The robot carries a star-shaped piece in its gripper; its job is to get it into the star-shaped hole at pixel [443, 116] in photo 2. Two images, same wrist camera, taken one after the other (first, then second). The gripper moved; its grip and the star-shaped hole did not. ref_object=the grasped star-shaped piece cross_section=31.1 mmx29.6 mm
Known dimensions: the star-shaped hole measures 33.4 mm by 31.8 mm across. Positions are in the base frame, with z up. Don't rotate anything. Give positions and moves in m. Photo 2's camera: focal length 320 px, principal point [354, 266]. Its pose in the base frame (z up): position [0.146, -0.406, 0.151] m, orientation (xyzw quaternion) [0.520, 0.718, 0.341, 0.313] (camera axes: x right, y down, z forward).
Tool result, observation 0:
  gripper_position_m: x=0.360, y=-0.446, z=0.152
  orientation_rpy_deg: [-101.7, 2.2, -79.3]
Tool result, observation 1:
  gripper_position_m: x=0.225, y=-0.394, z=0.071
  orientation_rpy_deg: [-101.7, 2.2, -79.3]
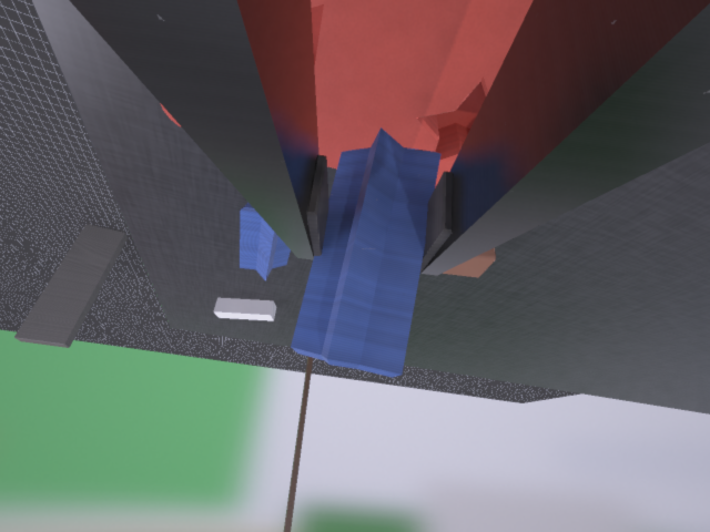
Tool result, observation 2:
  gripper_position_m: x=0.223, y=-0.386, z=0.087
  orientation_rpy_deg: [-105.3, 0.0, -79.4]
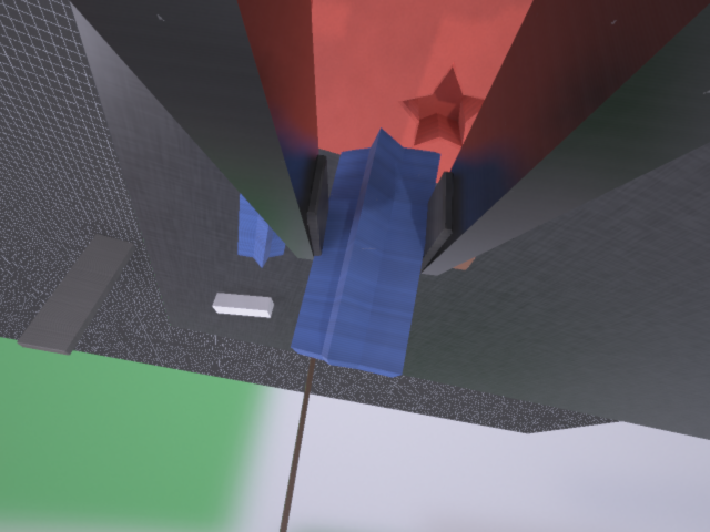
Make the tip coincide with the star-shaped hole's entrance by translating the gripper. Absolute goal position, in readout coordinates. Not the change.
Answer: x=0.223, y=-0.366, z=0.051
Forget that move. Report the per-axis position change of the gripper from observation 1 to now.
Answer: x=-0.002, y=0.008, z=0.016
